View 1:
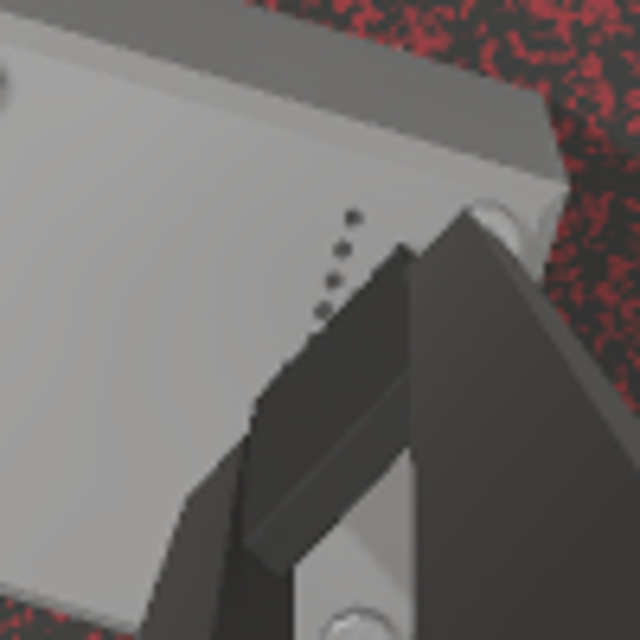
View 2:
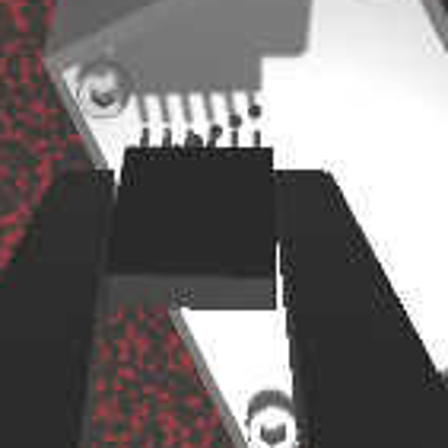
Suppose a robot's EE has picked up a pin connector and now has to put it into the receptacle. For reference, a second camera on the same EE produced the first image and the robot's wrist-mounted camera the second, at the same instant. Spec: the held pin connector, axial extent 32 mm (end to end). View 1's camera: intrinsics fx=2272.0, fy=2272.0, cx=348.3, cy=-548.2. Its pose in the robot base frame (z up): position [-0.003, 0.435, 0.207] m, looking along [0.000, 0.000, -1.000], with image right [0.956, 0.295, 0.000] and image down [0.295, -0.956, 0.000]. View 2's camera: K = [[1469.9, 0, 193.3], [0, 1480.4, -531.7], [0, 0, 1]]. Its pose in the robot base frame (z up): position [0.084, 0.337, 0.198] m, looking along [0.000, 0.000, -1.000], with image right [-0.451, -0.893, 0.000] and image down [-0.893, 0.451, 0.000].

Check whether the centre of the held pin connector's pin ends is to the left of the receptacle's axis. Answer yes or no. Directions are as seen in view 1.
No
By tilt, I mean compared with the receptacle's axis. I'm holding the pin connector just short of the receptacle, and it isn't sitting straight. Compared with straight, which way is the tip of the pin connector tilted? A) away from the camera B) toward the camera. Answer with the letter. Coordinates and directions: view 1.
A
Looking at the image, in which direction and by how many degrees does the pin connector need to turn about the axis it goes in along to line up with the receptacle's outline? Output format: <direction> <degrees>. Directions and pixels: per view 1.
counterclockwise 27
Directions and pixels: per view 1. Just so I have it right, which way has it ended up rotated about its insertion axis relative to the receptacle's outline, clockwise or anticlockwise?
Clockwise
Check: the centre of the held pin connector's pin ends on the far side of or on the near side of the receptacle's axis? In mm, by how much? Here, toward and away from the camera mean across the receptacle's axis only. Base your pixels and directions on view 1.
Far side, 0.3 mm
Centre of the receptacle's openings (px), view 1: (329, 297)
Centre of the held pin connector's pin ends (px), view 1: (343, 307)
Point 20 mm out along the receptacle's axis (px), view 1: (327, 403)
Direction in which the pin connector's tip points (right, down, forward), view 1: [-0.01, 0.04, 1.00]
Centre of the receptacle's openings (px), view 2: (205, 136)
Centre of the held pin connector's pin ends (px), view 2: (201, 132)
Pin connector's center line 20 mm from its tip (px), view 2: (194, 226)
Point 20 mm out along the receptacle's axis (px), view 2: (207, 225)
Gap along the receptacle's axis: 1.4 mm
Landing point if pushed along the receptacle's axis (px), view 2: (201, 127)
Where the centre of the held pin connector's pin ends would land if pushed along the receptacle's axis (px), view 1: (343, 301)
